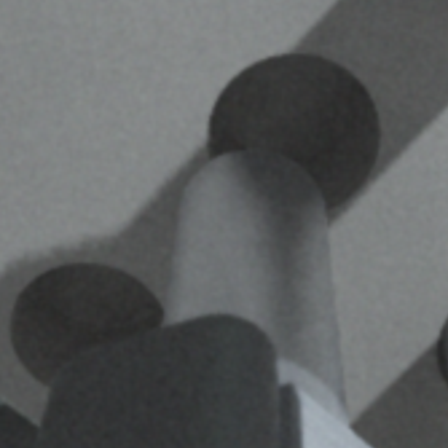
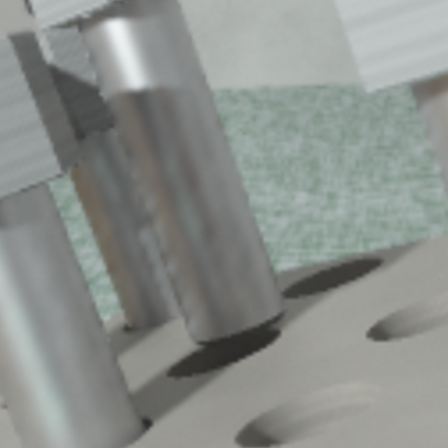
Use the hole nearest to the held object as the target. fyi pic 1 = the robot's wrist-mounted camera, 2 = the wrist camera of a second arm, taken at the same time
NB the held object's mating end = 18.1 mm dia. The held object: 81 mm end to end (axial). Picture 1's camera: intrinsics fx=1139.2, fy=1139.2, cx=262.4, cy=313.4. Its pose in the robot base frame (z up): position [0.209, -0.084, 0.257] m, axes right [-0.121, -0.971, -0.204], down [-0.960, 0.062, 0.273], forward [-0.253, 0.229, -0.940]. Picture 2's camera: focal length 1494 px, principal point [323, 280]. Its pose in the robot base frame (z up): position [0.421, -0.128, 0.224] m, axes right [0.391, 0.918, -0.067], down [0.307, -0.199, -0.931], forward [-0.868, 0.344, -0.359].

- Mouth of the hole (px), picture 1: [293, 138]
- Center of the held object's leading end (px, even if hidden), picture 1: [252, 212]
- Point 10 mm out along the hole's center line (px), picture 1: [297, 169]
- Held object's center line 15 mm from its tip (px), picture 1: [251, 270]
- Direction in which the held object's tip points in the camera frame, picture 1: [0.00, -0.51, 0.86]
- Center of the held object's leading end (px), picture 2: [241, 330]
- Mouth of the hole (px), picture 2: [224, 352]
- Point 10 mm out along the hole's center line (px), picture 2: [203, 299]
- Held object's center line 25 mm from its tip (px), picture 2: [194, 199]
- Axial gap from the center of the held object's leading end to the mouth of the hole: 0.4 mm
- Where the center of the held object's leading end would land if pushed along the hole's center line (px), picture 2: [242, 333]
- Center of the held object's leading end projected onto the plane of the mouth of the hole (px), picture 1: [252, 211]
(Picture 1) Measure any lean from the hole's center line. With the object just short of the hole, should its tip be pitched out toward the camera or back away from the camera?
Back away from the camera
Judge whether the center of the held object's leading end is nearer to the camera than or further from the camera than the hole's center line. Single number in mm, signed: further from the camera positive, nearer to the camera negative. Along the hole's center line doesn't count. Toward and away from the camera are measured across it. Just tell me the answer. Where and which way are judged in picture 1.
+9.1
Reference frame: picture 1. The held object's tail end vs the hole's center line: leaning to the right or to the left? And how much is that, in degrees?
Left, 1°
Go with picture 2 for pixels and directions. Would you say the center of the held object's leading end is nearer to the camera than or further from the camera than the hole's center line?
Further
